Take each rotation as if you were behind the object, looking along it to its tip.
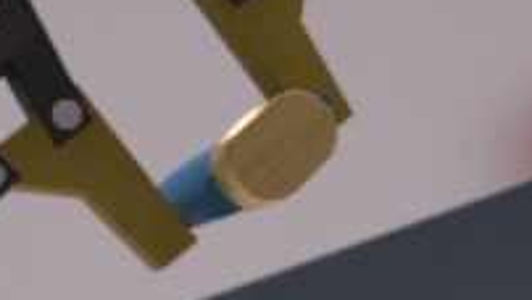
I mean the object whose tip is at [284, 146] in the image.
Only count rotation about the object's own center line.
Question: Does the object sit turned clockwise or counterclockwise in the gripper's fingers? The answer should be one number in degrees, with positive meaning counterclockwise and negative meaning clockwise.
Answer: -4.5

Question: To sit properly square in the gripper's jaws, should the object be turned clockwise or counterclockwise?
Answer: Counterclockwise
